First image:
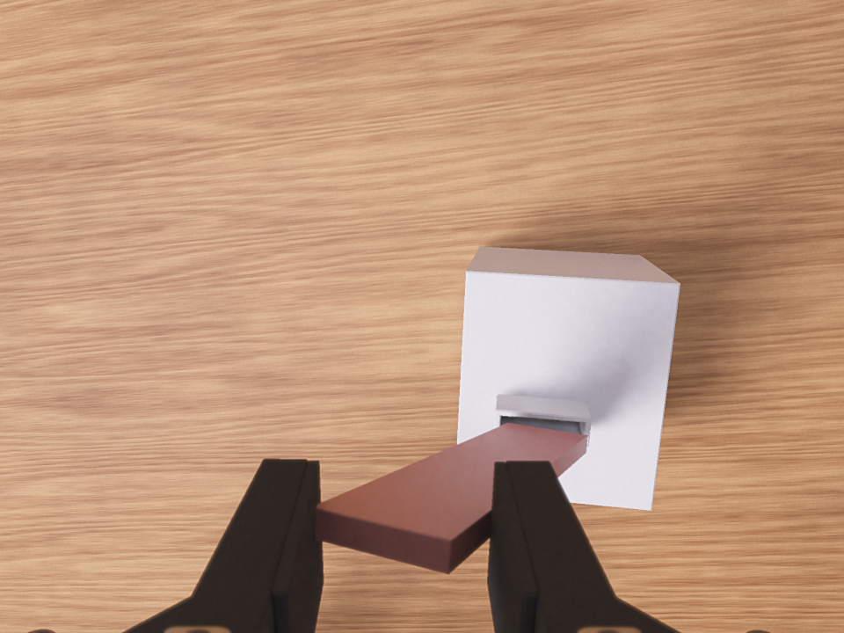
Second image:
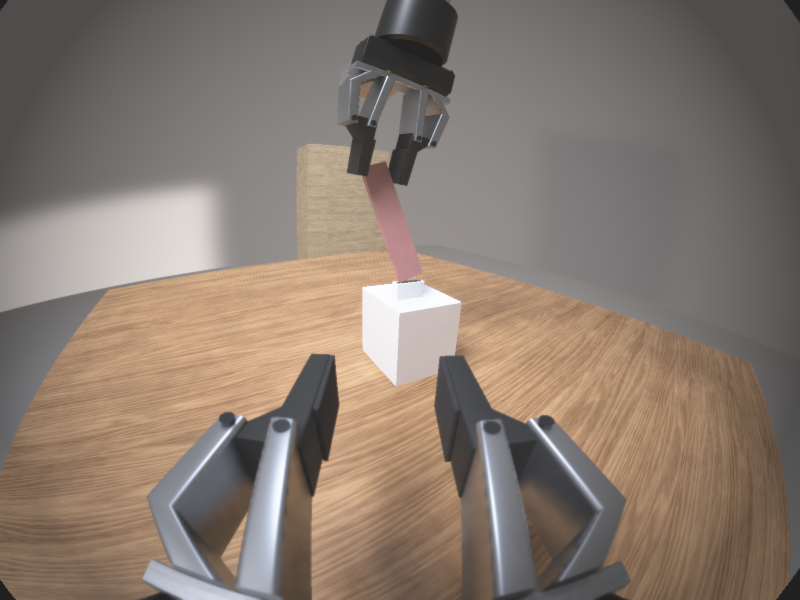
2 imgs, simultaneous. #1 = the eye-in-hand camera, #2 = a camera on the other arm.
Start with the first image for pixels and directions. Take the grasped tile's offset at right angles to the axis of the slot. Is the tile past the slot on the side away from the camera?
Yes
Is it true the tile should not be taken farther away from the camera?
Yes
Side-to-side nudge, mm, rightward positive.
-1.0 mm
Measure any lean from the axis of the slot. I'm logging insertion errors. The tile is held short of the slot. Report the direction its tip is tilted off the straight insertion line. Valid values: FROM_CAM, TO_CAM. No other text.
FROM_CAM
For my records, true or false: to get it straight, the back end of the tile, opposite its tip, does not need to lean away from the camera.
False
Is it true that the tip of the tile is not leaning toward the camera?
Yes
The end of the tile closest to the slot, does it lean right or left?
It leans right.
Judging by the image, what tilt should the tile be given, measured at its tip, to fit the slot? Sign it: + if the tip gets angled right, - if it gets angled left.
-15°
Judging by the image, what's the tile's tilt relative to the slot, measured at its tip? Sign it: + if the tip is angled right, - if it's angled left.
15°
